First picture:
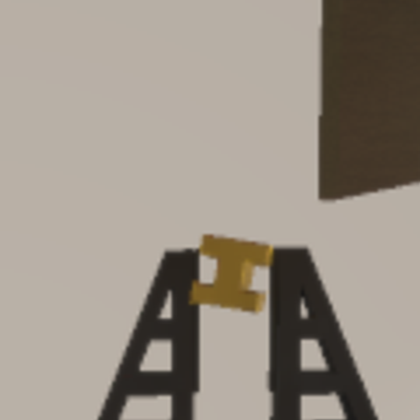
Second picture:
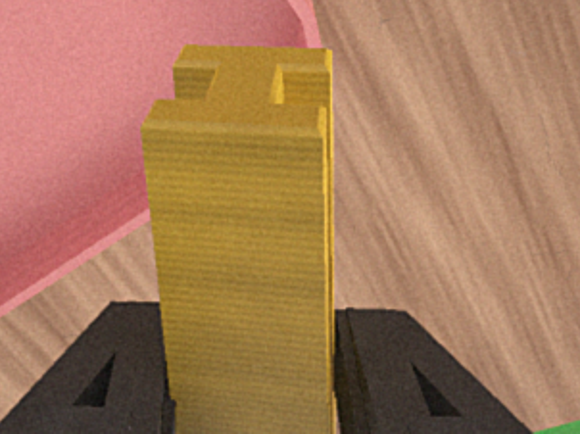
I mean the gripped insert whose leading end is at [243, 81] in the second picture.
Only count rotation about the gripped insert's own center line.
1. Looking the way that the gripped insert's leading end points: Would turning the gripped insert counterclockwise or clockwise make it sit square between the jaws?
Clockwise

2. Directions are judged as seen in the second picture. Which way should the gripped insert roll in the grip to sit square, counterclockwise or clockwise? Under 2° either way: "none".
Counterclockwise

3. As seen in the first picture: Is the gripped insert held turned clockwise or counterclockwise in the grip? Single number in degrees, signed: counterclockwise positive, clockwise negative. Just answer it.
-10

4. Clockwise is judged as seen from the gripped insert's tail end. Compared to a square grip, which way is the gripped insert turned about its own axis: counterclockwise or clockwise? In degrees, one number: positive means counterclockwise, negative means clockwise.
10
